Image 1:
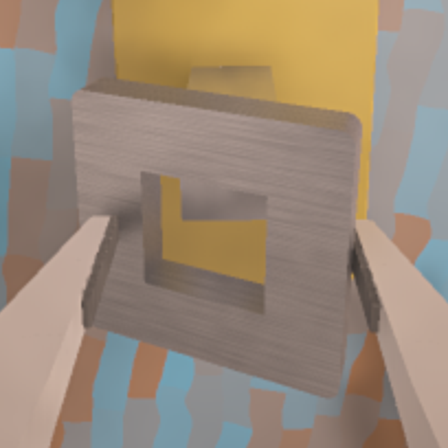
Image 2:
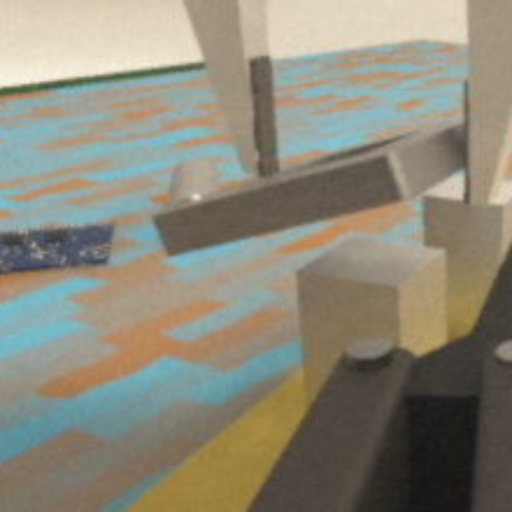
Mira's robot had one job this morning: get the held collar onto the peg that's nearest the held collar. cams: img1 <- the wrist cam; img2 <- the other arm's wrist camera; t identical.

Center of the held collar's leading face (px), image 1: [217, 219]
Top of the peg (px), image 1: [230, 175]
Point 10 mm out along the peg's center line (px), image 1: [230, 197]
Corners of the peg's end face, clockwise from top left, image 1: [178, 129], [282, 128], [280, 220], [181, 220]
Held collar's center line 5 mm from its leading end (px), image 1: [209, 231]
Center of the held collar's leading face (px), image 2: [357, 192]
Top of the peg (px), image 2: [374, 260]
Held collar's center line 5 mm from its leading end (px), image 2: [350, 172]
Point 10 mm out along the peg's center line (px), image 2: [372, 220]
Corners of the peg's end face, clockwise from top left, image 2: [296, 271], [352, 236], [445, 249], [398, 286]
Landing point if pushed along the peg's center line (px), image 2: [360, 260]
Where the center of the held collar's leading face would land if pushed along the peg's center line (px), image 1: [219, 180]
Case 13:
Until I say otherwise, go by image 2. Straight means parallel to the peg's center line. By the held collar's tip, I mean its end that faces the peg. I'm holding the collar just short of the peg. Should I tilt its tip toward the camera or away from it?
Away from the camera.
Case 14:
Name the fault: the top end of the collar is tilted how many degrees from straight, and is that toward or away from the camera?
10.3 degrees away from the camera
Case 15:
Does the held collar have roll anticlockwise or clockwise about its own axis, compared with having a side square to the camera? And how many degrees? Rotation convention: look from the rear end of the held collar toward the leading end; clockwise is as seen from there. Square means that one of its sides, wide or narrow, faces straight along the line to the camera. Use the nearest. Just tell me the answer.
34.0° clockwise
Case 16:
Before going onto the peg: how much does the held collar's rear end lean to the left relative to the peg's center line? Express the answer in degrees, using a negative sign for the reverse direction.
16.7
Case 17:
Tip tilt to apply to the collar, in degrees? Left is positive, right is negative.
+16.7°
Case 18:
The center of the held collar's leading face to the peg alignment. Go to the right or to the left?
Right
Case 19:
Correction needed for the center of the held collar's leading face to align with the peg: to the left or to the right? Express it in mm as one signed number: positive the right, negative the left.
3.2
